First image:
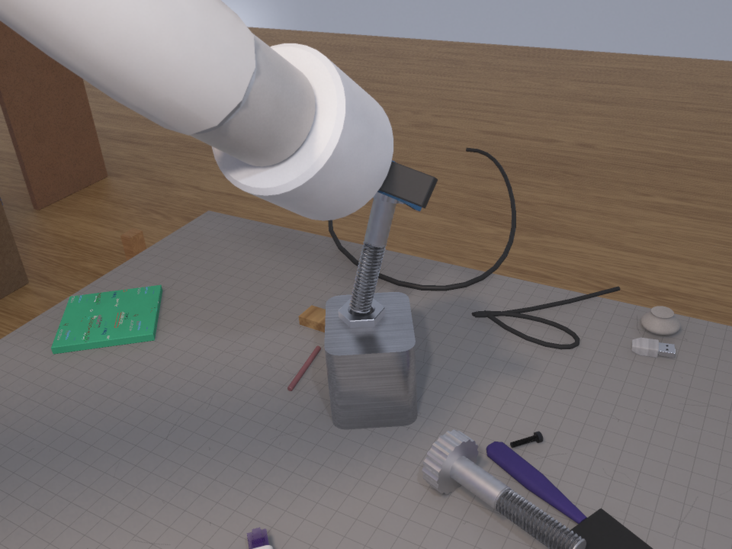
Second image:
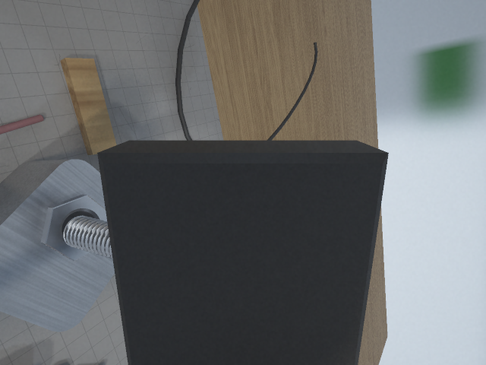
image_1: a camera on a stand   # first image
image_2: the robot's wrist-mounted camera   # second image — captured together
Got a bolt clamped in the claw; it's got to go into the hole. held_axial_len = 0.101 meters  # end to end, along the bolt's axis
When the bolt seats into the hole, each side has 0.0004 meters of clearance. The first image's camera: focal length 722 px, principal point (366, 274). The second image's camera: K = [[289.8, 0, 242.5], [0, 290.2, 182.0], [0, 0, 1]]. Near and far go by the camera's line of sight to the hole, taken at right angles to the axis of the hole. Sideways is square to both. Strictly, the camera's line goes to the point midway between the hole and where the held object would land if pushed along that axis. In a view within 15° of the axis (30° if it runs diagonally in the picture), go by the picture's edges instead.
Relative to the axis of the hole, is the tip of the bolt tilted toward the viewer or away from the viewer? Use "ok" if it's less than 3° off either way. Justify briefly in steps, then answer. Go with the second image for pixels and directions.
Tip at (77, 230)
20 mm back along its center line: (107, 239)
If it were straight, that would be at (96, 236)
The difference has a component of 11.5 px away from the viewer
At about 2.04 px/mm, that's 11.5 / 2.04 = 5.6 mm
Its rear end leans asin(5.6 / 20) = 16° that way, so its tip points toward the viewer
Final answer: Toward

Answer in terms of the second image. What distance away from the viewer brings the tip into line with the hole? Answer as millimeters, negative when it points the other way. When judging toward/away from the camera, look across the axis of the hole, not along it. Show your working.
The second image: tip at (77, 230), hole at (81, 227)
The first image: tip at (359, 308), hole at (361, 308)
Let g be the gap along the axis, d the offset away from the second image's camera, and s the offset downward in the second image
s ≈ 2.0 mm
In the second image it looks -1.0 mm out along the axis: 0.41 g + 0.91 d - 0.01 s = -1.0
In the first image it looks 0.5 mm out along the axis: 0.84 g + 0.14 d - 0.53 s = 0.5
Solving: g = 2.2 mm, d = -2.1 mm
Final answer: 2.1

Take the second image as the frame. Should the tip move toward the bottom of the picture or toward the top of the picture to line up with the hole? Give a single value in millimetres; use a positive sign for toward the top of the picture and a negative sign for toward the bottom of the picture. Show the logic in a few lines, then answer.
Tip at (77, 230), hole at (81, 227)
Gap along the axis ≈ 2.2 mm
Pushed straight in, it lands at (75, 230)
Its miss has a component of 4.2 px toward the bottom of the picture
Scale that way ≈ 2.1 px/mm
Offset = 4.2 / 2.1 = 2.0 mm
Final answer: 2.0
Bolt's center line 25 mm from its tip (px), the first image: (366, 277)
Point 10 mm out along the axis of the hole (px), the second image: (90, 230)
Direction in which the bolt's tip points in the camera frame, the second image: [-0.91, -0.13, 0.38]
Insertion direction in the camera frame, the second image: [-0.78, -0.03, 0.62]
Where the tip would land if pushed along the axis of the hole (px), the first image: (359, 310)

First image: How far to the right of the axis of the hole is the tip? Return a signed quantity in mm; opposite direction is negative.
-1.4

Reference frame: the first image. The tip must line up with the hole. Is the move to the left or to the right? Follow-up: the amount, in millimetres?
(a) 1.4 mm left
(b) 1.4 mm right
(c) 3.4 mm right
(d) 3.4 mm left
b

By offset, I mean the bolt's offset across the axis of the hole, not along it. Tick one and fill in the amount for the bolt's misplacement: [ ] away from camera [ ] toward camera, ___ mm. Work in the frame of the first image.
Toward camera, 2.4 mm
